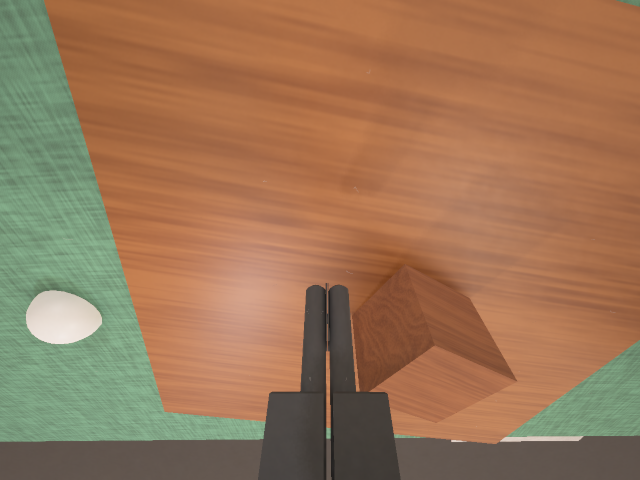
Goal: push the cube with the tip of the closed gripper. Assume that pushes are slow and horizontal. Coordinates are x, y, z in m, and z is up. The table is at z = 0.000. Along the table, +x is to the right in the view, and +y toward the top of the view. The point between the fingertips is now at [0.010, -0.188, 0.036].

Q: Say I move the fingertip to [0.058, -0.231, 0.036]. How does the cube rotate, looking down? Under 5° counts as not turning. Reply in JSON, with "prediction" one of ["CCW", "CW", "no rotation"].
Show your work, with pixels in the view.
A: The push goes from [327, 288] to [404, 339].
In the view, it goes mostly right.
The center of mass is at [420, 343]. Projected to the push's height, it's at [423, 351].
The push's line passes through the center of mass.
Pushing right, through the center of mass, slides it with almost no turn.
Answer: {"prediction": "no rotation"}
